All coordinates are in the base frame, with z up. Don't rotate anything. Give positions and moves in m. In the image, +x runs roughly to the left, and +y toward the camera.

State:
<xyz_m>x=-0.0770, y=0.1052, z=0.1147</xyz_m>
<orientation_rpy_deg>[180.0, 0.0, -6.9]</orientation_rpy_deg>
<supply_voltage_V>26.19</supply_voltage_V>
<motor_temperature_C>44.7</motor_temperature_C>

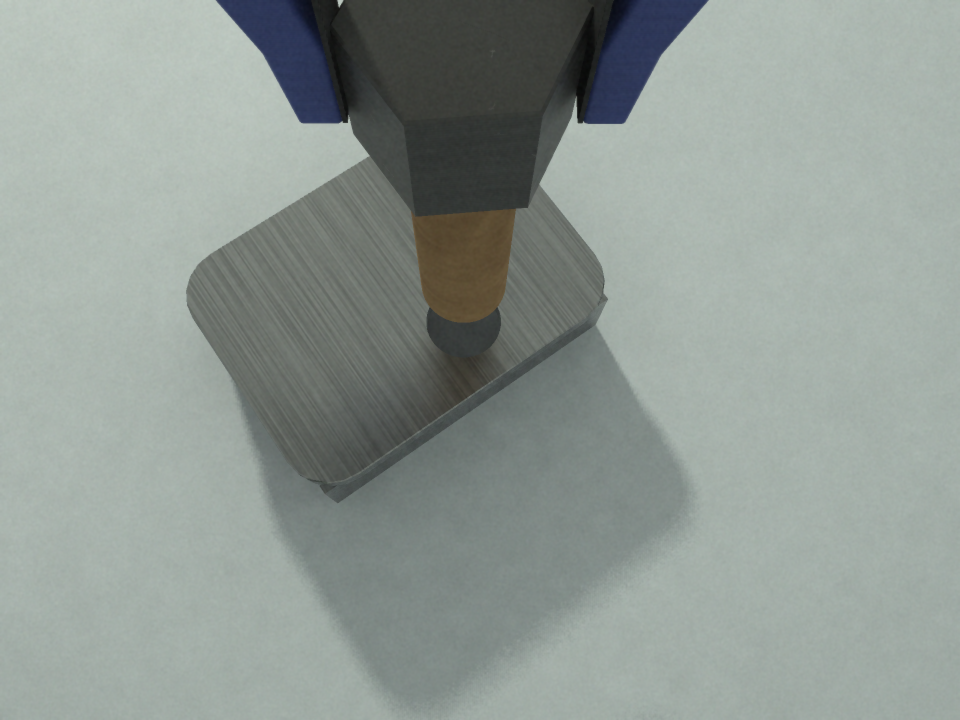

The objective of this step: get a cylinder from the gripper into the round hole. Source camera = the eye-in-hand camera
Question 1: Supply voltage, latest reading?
26.19 V
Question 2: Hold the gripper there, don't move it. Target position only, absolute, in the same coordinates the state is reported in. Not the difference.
x=-0.0770, y=0.1052, z=0.1147
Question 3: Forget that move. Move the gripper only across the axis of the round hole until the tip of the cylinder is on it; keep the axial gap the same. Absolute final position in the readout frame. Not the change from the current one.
x=-0.0770, y=0.1052, z=0.1147
